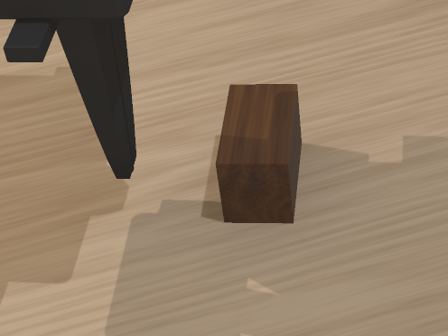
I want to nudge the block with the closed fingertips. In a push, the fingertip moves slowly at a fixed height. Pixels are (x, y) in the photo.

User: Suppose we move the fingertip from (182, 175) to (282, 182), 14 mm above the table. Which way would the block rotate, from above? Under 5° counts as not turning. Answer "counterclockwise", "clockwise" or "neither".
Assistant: counterclockwise
